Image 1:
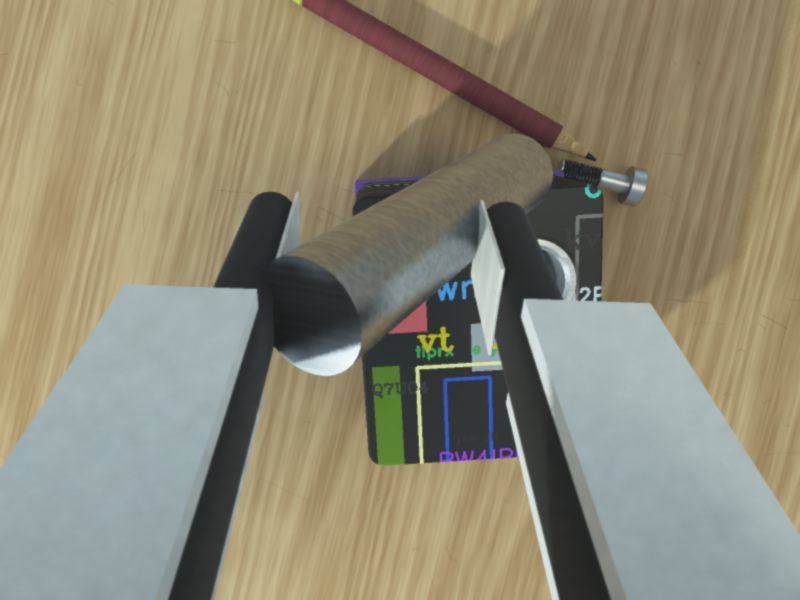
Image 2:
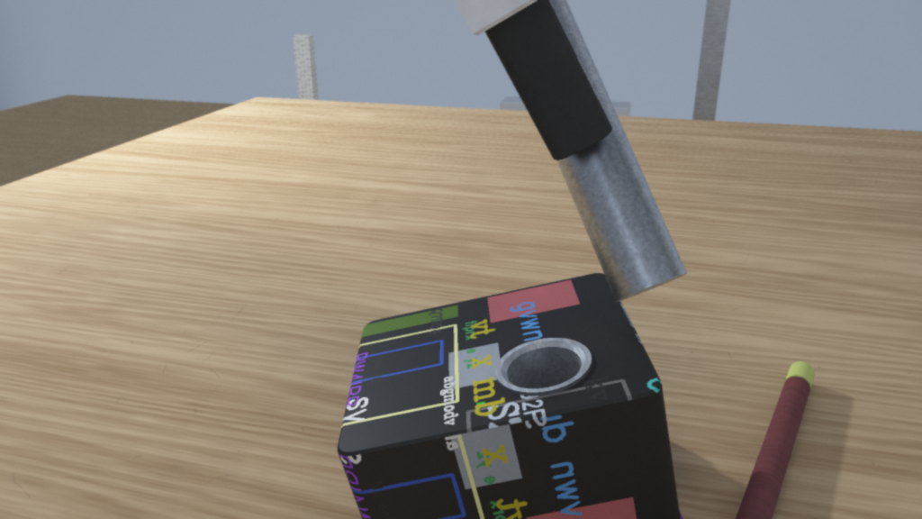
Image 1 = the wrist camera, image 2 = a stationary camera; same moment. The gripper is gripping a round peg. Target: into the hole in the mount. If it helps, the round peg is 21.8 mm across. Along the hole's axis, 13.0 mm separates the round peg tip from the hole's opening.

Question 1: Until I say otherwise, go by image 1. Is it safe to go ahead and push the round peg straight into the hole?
Not yet. Tilt the round peg's back end 31° right and 11° up in the image, pivoting on its leading end. Shift the round peg 9 mm right and 35 mm down in the image. Then push it straight in.
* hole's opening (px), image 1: (531, 283)
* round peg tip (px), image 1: (515, 172)
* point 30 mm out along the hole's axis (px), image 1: (556, 309)
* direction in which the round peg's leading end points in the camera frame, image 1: [0.49, -0.39, 0.78]
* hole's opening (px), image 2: (542, 363)
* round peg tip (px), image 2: (651, 287)
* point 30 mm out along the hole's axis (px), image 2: (523, 271)
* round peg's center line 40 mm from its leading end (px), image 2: (597, 164)
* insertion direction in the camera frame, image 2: [0.22, 0.89, 0.39]
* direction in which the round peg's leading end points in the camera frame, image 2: [0.36, 0.92, -0.17]
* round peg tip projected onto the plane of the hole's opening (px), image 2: (656, 326)
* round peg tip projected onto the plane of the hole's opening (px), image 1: (506, 170)
